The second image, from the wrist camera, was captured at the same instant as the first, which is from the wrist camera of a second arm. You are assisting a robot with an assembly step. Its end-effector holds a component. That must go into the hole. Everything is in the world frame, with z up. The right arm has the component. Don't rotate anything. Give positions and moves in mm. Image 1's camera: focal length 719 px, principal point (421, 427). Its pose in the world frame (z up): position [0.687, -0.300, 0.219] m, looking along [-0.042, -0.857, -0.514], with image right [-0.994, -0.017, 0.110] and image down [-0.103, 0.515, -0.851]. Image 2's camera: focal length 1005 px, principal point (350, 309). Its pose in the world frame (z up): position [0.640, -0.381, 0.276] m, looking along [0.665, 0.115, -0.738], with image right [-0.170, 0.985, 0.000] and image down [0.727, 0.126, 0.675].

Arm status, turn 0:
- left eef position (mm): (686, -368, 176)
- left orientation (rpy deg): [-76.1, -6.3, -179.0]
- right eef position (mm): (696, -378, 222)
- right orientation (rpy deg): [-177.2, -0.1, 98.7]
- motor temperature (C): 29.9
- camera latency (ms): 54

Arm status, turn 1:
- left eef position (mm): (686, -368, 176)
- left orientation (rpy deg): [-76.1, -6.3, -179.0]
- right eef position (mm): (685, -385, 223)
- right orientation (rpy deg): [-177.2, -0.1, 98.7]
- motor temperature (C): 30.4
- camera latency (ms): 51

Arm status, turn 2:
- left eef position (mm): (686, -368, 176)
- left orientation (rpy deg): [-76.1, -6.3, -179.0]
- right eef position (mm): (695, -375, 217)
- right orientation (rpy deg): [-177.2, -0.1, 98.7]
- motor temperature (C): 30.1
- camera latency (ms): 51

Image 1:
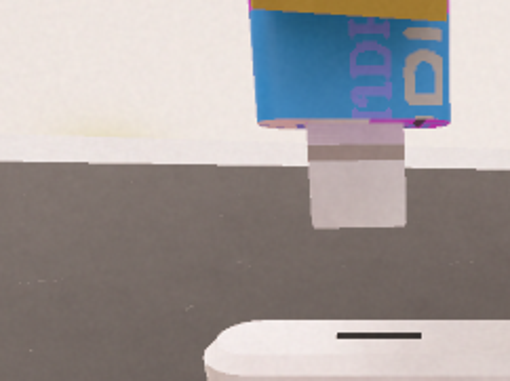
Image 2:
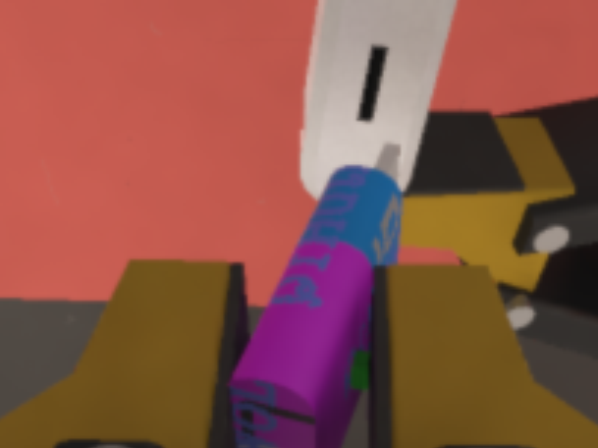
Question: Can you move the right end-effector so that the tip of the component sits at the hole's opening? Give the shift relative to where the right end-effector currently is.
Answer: (-3, -2, -12)
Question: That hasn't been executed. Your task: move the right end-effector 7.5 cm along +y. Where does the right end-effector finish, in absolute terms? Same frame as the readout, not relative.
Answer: (695, -300, 217)
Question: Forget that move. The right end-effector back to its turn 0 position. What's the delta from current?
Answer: (1, -3, 5)
